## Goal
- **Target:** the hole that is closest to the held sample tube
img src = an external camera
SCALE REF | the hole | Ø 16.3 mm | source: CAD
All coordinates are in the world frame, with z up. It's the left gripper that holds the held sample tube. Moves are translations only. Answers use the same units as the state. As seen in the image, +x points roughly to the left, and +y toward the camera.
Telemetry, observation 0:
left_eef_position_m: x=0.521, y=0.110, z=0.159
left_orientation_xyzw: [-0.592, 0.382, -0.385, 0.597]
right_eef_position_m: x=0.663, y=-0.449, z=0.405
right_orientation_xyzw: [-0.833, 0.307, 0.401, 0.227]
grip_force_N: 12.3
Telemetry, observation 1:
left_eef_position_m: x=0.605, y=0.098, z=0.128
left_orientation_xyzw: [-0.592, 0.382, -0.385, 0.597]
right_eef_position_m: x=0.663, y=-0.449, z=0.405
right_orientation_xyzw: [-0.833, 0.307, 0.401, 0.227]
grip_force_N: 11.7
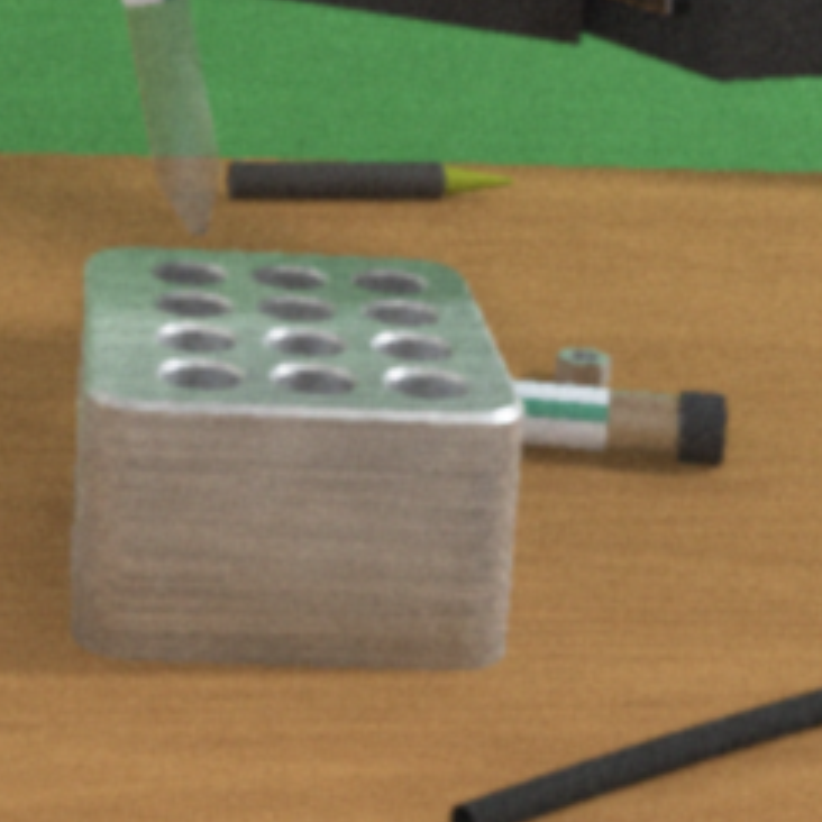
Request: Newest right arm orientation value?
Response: [-0.833, 0.307, 0.401, 0.227]
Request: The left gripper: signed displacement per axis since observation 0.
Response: x=0.084, y=-0.012, z=-0.031
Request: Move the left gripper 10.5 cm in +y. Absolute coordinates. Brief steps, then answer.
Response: Now at x=0.605, y=0.098, z=0.128
Move by x=0.000, y=0.105, z=0.000
x: 0.605 + 0.000 = 0.605
y: 0.098 + 0.105 = 0.203
z: 0.128 + 0.000 = 0.128
=> x=0.605, y=0.203, z=0.128
